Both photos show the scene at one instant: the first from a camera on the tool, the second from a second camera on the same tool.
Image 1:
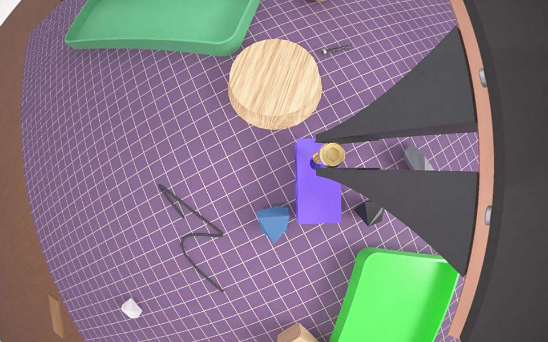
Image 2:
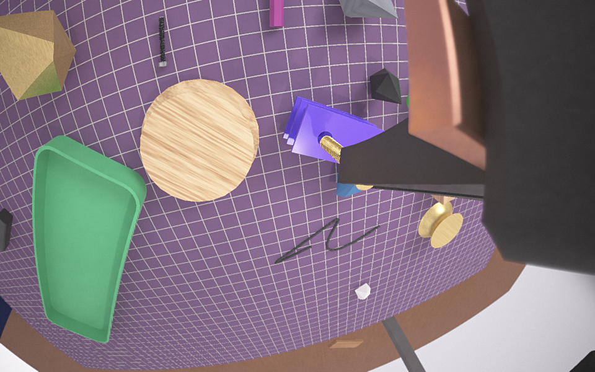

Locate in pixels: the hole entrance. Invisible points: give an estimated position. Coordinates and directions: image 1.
(316, 163)

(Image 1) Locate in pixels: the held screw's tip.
(318, 157)

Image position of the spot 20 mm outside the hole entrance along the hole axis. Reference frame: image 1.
(321, 159)

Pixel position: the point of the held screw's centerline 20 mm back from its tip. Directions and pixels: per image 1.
(324, 156)

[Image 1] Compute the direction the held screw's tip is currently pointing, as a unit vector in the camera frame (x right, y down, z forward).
[0.03, -0.02, 1.00]

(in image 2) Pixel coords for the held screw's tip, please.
(325, 141)

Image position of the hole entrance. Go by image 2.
(325, 138)

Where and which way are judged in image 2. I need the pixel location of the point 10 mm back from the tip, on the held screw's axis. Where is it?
(334, 148)

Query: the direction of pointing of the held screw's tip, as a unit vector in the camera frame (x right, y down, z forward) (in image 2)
[-0.35, -0.51, 0.79]

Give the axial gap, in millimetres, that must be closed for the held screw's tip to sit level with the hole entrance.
8.0 mm

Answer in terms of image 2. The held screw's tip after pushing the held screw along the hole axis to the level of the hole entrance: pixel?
(321, 137)

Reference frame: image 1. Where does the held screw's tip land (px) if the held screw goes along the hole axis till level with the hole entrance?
(316, 159)

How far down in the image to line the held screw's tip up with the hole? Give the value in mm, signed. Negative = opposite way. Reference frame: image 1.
+2.6

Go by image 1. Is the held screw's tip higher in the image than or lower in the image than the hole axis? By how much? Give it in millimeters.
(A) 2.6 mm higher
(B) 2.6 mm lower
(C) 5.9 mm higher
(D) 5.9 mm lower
A

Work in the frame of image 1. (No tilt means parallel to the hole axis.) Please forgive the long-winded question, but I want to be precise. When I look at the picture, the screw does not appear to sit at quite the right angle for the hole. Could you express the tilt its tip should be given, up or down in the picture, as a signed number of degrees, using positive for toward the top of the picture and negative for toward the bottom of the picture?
-7°

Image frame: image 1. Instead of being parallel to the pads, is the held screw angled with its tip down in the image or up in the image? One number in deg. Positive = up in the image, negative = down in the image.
0
